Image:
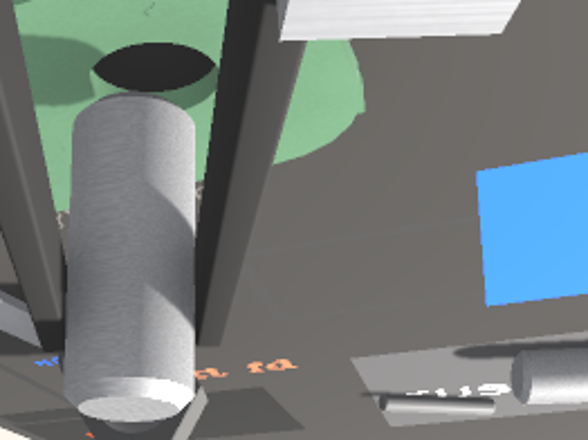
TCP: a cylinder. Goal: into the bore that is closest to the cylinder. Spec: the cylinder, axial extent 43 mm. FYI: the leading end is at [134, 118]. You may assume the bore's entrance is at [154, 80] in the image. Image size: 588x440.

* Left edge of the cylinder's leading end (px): [87, 117]
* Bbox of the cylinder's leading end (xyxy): [87, 91, 181, 142]
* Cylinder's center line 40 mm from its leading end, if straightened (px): [140, 387]
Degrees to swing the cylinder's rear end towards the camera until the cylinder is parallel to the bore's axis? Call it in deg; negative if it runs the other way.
-1.5
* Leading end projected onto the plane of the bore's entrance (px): [133, 78]
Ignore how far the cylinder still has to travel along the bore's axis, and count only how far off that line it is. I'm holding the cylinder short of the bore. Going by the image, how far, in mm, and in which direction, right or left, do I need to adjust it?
3.0 mm, right
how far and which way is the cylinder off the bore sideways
3.0 mm left
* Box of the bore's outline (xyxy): [88, 42, 219, 114]
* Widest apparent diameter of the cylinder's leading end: 94 px
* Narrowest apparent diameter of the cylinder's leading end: 51 px
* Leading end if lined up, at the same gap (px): [155, 120]
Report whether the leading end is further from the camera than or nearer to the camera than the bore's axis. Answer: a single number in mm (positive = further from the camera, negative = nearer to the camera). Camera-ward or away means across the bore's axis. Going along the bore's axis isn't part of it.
-0.7
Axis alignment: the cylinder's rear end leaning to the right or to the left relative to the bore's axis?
Left
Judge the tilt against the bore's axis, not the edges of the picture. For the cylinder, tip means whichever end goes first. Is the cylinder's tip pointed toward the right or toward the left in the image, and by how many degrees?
Toward the right, 2.2°
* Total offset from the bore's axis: 3.1 mm
